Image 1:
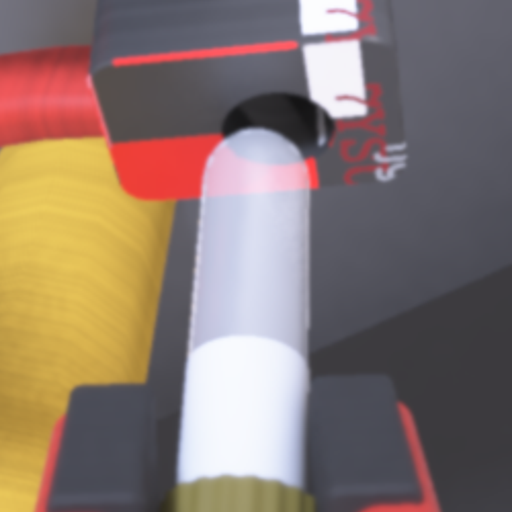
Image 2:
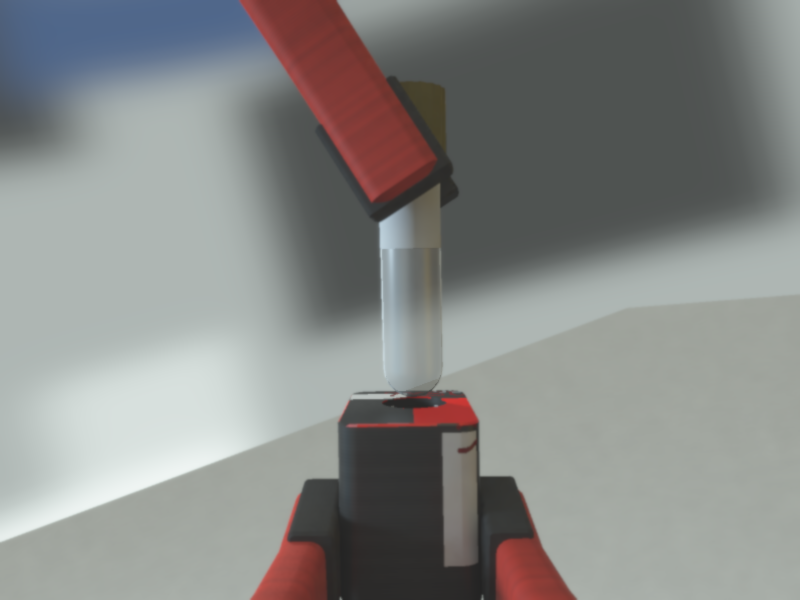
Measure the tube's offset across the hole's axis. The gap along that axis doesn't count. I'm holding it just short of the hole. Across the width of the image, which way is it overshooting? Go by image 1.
To the left.
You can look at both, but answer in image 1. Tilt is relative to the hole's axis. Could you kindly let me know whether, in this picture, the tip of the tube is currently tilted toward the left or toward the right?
The tip is tilted toward the right.
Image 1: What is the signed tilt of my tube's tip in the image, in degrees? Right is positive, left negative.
2.6°
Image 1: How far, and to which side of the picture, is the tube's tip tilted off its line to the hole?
2.6° to the right
